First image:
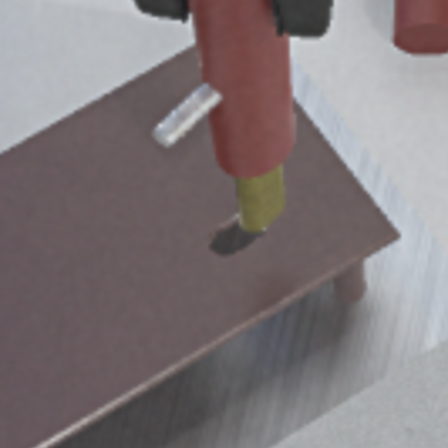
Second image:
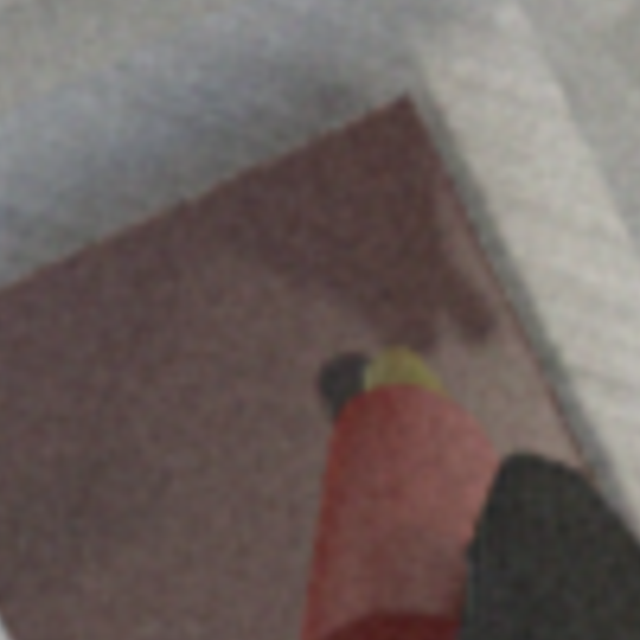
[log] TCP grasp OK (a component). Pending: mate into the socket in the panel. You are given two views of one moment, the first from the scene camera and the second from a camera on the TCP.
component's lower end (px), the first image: (262, 213)
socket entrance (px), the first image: (236, 234)
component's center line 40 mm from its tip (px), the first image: (243, 47)
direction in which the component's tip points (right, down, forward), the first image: [0.01, 0.65, 0.76]
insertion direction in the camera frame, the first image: [0.01, 0.65, 0.76]
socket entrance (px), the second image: (361, 408)
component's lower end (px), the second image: (412, 393)
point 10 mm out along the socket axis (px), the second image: (359, 447)
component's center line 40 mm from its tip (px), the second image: (419, 590)
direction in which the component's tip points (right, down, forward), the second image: [0.01, -0.26, 0.97]
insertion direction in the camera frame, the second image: [0.01, -0.26, 0.97]
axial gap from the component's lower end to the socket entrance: 0.0103 m
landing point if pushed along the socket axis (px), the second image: (411, 355)
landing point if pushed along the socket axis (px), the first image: (267, 252)
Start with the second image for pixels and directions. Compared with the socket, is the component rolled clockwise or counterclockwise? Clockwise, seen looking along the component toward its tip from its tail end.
counterclockwise
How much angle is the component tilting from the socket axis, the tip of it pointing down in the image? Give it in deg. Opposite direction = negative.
0
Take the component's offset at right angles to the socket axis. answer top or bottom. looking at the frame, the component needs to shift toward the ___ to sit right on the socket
bottom
